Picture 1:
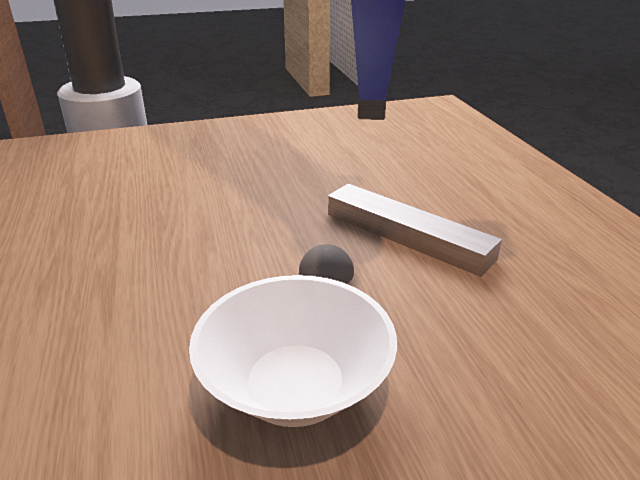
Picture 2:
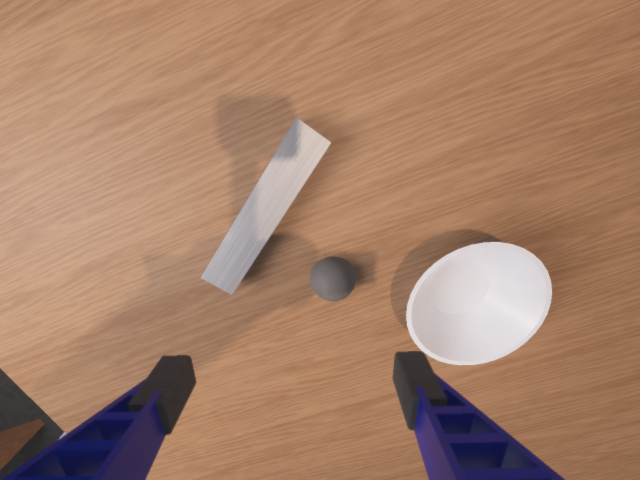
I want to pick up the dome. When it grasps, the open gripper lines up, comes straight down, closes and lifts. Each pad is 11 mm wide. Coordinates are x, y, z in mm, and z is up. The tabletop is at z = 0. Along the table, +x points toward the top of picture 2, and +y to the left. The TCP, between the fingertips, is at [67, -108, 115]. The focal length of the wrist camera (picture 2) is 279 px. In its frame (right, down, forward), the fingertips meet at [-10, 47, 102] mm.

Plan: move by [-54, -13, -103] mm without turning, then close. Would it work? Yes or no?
No

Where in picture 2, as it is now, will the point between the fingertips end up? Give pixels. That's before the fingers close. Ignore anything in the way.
[322, 319]

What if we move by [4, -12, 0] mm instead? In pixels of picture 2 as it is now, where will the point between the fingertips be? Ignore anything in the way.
[326, 358]

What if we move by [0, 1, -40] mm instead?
[298, 306]

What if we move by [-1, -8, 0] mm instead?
[316, 370]

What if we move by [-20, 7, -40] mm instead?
[287, 337]

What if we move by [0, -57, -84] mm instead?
[390, 267]

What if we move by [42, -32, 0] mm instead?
[391, 262]

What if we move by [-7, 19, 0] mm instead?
[242, 383]
